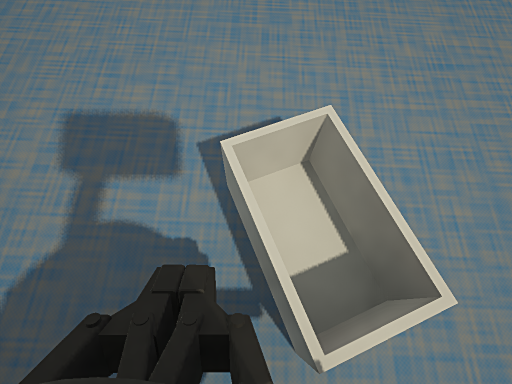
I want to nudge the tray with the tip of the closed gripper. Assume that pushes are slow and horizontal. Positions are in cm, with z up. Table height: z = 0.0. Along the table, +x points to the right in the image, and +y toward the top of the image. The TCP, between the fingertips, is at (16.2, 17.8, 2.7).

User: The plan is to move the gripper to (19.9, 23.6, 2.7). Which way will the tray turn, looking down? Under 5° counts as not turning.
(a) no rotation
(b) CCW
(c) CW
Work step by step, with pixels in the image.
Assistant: The push goes from (187, 283) to (270, 165).
In the image, it goes mostly up.
The center of mass is at (311, 231). Projected to the push's height, it's at (315, 227).
The push's line passes left of the center of mass.
Pushing up, left of the center of mass, turns it clockwise.
Answer: c

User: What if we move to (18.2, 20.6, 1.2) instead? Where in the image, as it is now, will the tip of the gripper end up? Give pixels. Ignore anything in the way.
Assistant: (235, 229)

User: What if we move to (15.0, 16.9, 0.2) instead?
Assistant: (170, 308)
